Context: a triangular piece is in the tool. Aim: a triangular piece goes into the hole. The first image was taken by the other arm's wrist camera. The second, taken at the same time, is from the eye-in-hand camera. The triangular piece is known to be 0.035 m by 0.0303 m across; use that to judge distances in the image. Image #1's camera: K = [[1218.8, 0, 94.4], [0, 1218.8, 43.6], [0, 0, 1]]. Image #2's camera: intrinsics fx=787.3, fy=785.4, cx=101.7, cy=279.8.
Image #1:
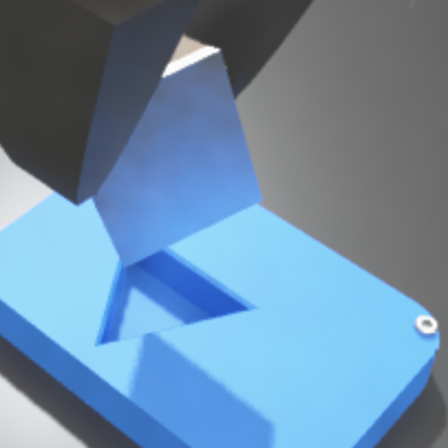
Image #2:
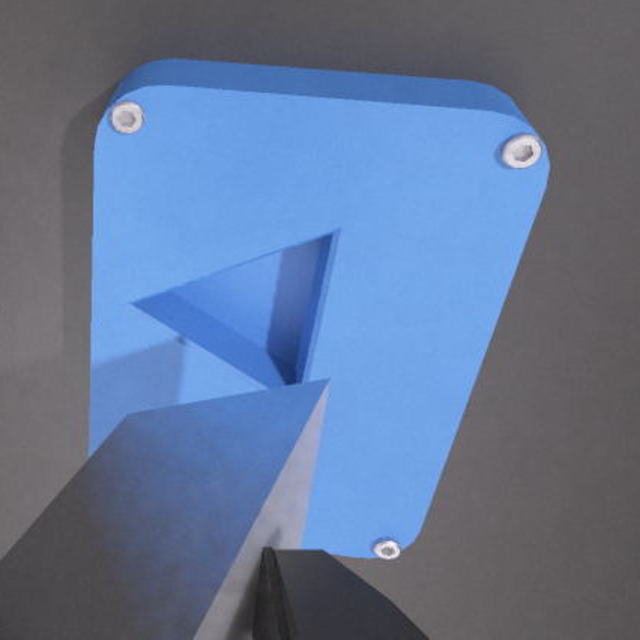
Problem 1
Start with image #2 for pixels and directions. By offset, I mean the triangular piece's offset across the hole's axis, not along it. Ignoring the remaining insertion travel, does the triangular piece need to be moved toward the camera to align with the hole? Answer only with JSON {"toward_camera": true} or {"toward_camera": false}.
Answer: {"toward_camera": true}

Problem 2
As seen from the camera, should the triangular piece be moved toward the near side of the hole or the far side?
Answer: near

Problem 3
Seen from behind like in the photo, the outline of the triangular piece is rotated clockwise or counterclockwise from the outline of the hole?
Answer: counterclockwise

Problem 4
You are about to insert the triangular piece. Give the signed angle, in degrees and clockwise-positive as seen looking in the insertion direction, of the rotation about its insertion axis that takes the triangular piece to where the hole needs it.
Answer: +2.5°

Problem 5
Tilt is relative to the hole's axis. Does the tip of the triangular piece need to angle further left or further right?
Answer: Further left

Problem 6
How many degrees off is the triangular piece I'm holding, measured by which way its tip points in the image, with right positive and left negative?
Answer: 18.6°

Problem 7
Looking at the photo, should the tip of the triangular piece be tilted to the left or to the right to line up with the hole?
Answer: To the left.

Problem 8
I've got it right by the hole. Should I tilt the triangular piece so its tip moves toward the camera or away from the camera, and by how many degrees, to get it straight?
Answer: Tip toward the camera, 6.7°
